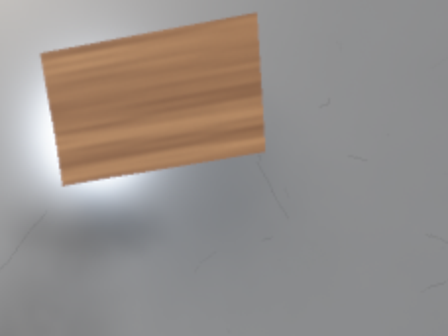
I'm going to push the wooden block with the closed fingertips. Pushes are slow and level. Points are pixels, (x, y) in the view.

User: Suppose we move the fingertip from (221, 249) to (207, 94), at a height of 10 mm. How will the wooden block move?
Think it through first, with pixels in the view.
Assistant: In the view, it goes mostly up.
The center of mass is at (145, 108). Projected to the push's height, it's at (141, 110).
The push's line passes right of the center of mass.
Pushing up, right of the center of mass, turns it counterclockwise.
Answer: It slides, and turns counterclockwise by about 35° (seen from above).
